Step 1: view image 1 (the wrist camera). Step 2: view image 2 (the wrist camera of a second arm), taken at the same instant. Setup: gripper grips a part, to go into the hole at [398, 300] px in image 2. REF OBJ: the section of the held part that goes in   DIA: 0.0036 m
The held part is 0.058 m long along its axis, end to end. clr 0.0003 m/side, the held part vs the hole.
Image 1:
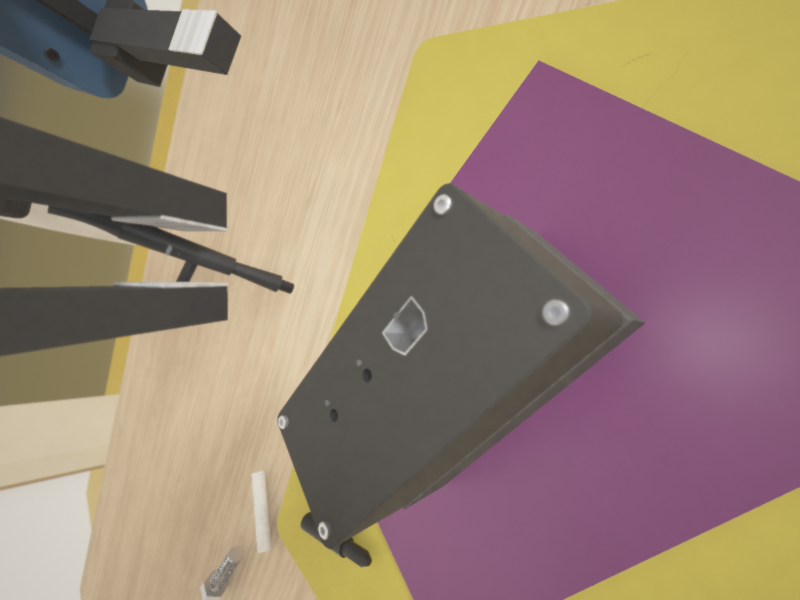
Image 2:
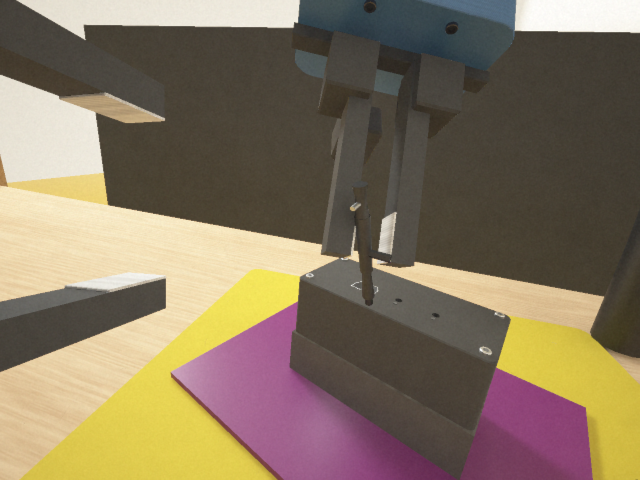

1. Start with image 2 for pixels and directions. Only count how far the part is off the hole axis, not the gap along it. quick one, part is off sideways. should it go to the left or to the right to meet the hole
to the right
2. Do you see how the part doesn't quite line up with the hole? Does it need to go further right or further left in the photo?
It needs to go further right.
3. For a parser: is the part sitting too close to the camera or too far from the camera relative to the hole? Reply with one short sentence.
It is too close to the camera.
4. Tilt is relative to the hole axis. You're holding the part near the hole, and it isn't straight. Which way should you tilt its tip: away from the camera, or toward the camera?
toward
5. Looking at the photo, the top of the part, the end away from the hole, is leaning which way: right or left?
left
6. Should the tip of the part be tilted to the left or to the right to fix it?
The tip should be tilted to the left.
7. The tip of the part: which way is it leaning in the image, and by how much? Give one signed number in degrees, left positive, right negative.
-9°
